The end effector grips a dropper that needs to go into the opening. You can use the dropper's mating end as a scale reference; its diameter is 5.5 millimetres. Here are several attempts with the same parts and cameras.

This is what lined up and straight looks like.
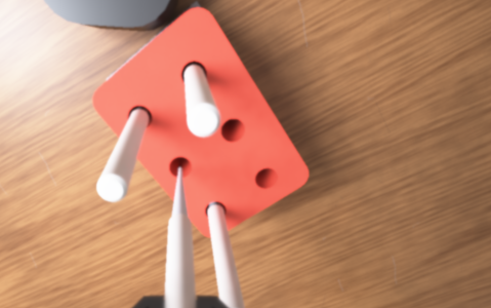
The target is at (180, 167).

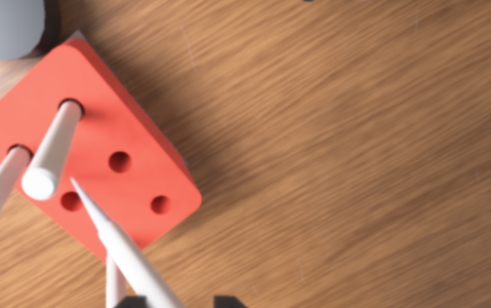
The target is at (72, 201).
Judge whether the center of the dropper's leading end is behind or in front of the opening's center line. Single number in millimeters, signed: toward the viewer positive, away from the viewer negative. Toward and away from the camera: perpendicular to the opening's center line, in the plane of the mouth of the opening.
11

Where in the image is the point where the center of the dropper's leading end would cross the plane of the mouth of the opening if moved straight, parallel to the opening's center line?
(72, 176)

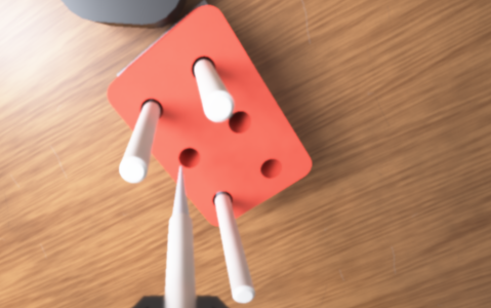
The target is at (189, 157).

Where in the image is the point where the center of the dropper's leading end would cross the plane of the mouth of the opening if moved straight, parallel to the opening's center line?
(181, 158)

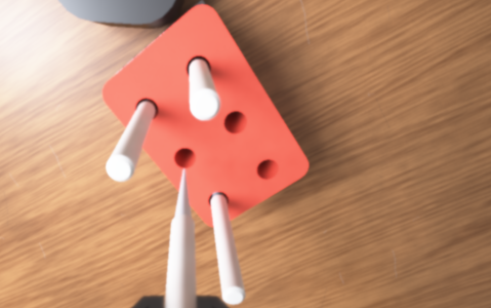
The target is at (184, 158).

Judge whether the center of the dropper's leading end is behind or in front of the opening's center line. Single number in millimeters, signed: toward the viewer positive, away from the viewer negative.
-2

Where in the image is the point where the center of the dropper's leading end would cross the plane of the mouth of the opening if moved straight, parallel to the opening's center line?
(184, 161)
